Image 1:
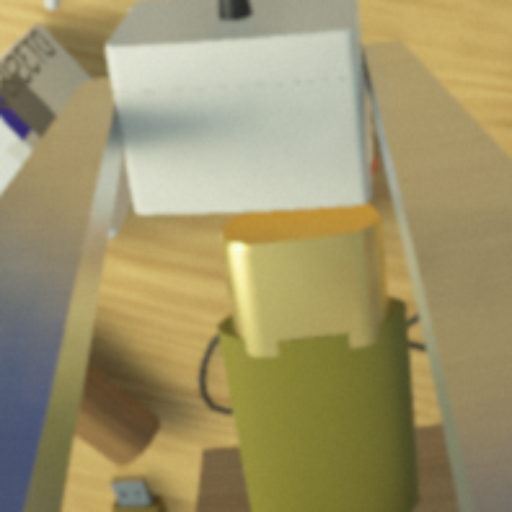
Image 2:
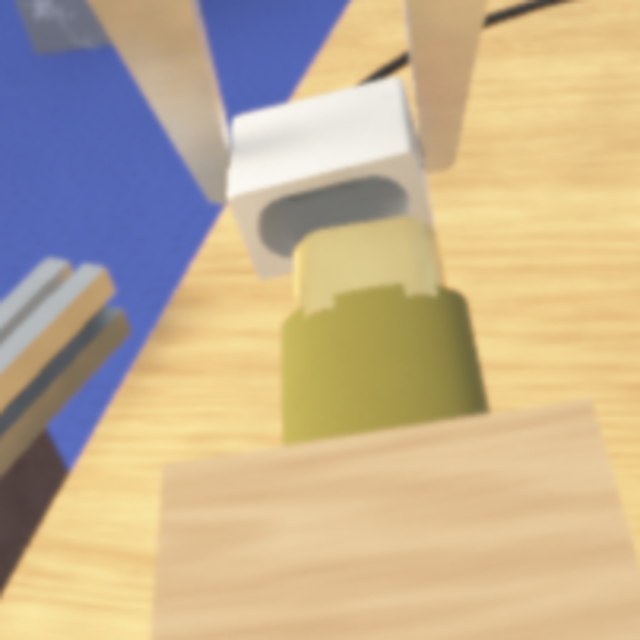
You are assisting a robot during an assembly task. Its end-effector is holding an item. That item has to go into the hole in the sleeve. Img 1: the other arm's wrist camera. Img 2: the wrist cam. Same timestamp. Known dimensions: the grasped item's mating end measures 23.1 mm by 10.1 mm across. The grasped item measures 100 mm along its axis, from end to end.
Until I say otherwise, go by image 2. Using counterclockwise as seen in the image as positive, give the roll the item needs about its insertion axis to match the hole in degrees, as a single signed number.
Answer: 6
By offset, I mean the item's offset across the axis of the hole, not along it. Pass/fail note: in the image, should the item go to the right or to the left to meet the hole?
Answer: To the left
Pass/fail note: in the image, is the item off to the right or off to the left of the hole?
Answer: Off to the right
